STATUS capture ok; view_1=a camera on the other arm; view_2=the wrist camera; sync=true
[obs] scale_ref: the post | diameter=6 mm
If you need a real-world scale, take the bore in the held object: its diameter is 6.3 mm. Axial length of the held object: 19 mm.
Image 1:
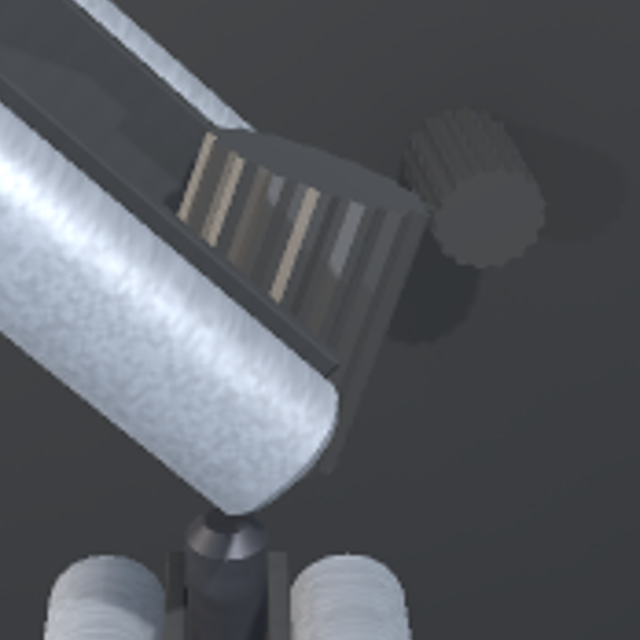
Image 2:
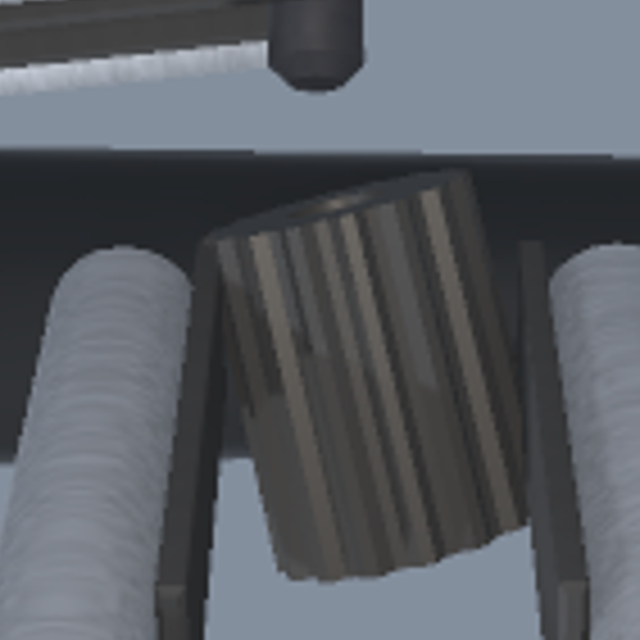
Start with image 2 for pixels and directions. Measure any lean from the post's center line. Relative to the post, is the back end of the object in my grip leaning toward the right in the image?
Yes

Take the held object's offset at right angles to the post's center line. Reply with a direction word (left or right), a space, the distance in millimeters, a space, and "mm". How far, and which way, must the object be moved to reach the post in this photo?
left 1.2 mm

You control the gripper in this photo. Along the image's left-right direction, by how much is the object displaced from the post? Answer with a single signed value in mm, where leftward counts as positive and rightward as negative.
-1.2 mm

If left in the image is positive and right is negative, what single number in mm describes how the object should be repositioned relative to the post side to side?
+1.2 mm

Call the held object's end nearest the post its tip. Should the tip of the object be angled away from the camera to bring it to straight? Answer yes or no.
yes

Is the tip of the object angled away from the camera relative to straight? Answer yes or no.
no
